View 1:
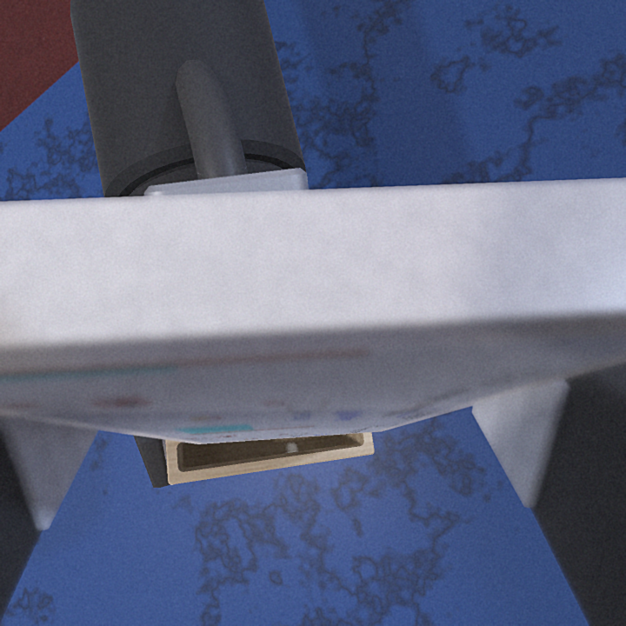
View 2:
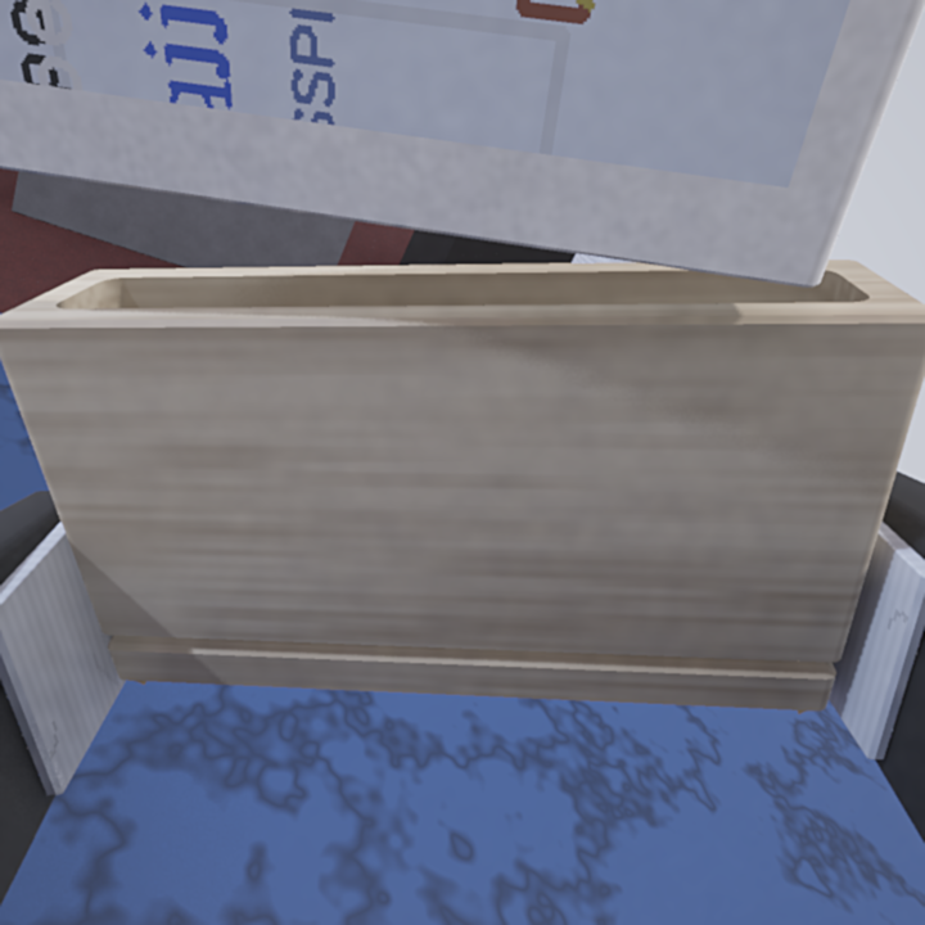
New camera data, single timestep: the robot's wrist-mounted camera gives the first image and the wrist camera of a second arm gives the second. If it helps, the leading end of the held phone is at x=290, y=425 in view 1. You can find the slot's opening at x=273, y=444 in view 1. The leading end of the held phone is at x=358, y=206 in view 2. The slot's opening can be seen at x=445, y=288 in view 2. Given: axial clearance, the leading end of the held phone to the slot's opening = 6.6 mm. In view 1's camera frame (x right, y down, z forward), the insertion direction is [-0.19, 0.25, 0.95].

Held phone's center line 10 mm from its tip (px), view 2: x=362, y=18
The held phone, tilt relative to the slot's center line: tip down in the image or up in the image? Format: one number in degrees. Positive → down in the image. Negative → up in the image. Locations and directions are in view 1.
2
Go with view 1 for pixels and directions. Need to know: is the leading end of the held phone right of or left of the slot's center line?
Right
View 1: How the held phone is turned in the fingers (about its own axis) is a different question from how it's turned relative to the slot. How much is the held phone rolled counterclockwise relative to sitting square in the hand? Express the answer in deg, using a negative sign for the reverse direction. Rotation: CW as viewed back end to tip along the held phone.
2
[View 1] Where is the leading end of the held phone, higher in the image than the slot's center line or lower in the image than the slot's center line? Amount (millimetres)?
Higher, 5.4 mm
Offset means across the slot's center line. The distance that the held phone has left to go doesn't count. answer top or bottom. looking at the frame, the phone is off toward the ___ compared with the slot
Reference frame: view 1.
top
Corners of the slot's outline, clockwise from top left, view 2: x=45, y=309, x=107, y=277, x=831, y=268, x=878, y=302
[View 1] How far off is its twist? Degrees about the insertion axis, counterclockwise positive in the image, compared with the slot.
-4
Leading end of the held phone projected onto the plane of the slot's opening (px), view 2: x=368, y=309
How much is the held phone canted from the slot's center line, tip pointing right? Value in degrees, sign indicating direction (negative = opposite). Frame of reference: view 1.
8
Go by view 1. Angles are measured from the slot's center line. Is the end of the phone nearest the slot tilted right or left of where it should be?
right
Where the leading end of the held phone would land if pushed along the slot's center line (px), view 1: x=287, y=425
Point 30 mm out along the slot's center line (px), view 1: x=288, y=444
